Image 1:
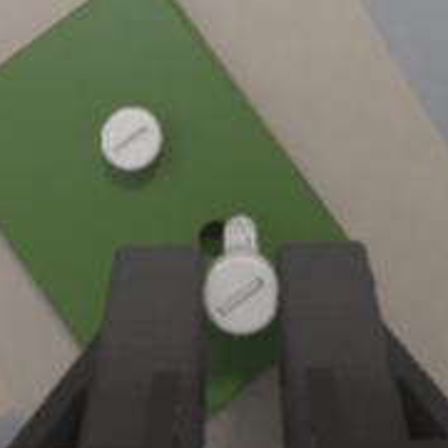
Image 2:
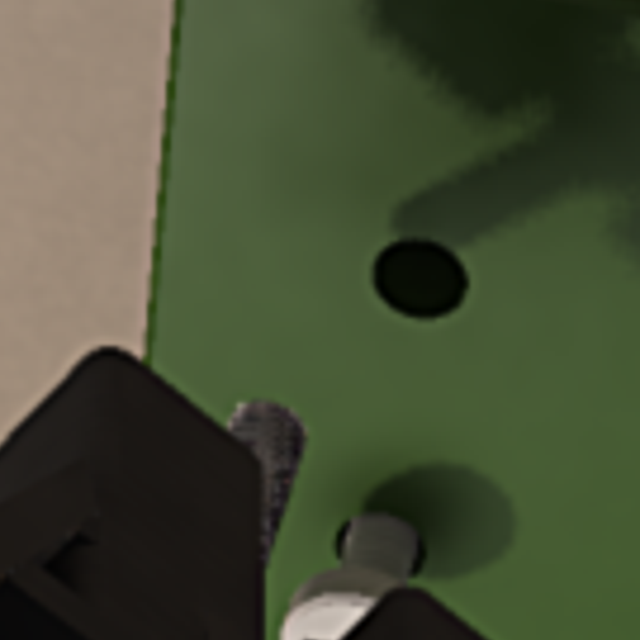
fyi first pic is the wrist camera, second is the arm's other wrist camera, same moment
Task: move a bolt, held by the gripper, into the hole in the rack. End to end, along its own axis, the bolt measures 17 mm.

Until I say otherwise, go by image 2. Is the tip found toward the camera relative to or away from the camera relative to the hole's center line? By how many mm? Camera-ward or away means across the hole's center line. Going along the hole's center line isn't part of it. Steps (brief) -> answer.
Image 2: tip at (268, 431), hole at (419, 279)
Image 1: tip at (240, 232), hole at (216, 239)
Let g be the gap along the axis, d the offset away from image 2's camera, and s the offset to the right in image 2
s ≈ -3.6 mm
In image 2 it looks 6.8 mm out along the axis: 0.59 g + 0.81 d + 0.02 s = 6.8
In image 1 it looks -0.7 mm out along the axis: 0.27 g - 0.81 d + 0.51 s = -0.7
Solving: g = 9.3 mm, d = 1.7 mm
Answer: Away, 1.7 mm
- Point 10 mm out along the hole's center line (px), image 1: (214, 270)
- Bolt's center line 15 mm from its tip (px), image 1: (241, 287)
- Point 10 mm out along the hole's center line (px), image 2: (373, 435)
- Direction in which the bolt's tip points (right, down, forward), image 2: [0.10, -0.55, 0.83]
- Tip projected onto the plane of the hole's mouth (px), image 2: (319, 285)
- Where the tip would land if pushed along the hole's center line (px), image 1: (239, 206)
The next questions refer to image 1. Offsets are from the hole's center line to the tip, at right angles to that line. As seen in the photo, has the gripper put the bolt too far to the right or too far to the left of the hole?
It has put it too far to the right.
